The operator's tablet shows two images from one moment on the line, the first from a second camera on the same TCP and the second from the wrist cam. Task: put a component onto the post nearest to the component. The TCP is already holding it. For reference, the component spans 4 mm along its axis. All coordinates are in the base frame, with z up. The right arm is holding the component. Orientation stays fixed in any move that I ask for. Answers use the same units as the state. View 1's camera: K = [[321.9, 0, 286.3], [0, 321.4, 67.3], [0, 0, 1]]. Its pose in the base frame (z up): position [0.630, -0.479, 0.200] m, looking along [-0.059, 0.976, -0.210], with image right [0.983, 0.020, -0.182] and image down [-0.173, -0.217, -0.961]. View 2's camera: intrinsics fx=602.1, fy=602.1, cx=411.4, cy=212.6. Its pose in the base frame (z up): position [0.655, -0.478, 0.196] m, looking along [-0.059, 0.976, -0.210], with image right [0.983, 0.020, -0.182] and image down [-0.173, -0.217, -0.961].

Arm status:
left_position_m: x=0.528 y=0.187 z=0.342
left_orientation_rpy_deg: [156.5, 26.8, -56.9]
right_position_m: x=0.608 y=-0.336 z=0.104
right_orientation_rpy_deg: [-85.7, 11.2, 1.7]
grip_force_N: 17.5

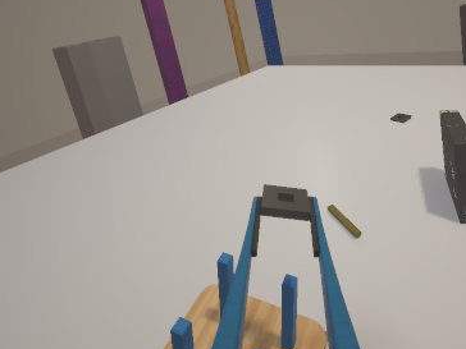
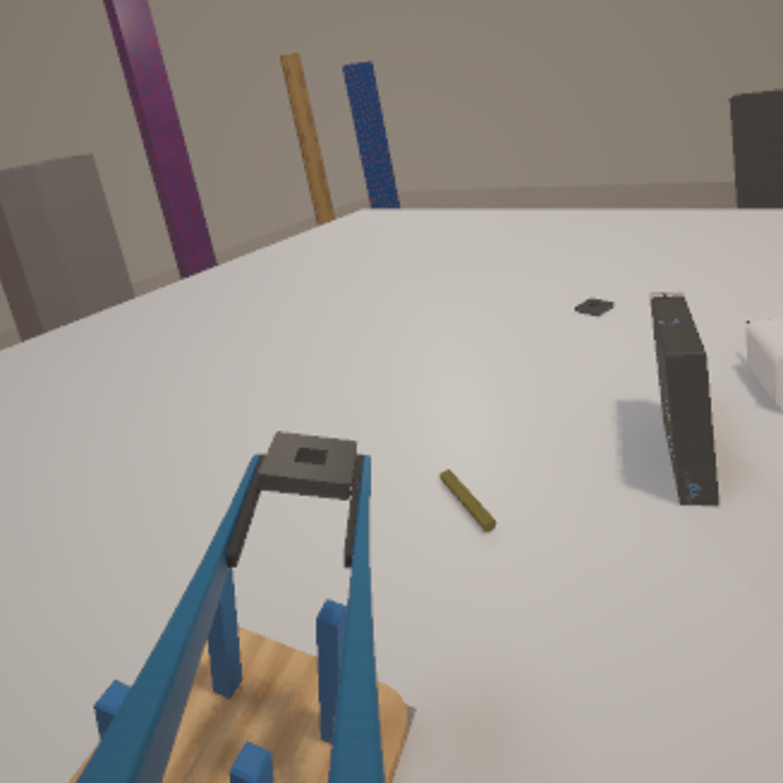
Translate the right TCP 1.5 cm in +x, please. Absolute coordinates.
x=0.623 y=-0.336 z=0.104
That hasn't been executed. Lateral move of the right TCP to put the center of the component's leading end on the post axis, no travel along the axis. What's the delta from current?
x=0.003 y=0.007 z=0.000
